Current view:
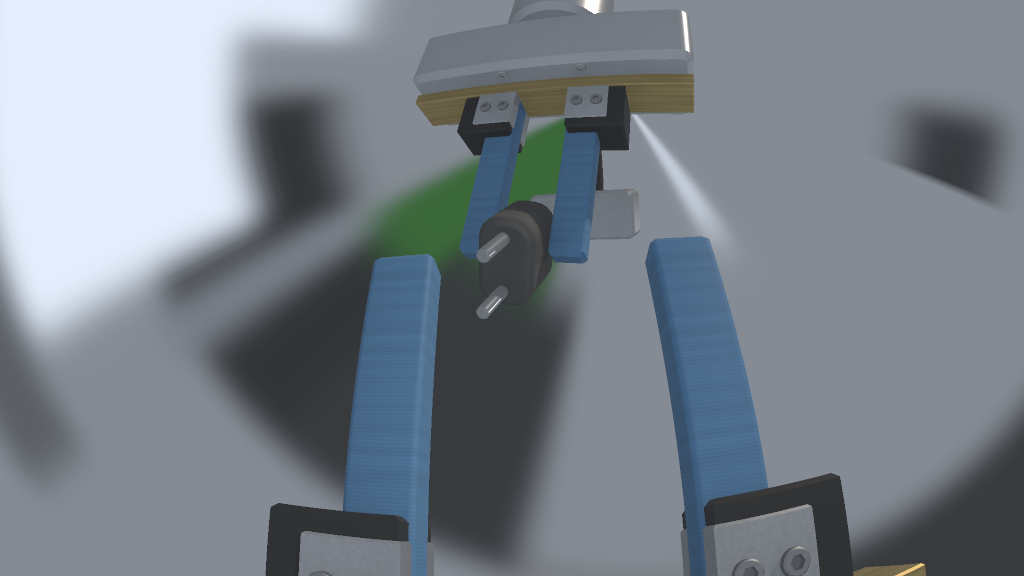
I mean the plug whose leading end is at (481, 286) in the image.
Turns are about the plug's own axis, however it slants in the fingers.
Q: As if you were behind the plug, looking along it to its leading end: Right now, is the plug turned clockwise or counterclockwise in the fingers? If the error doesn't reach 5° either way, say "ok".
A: counterclockwise
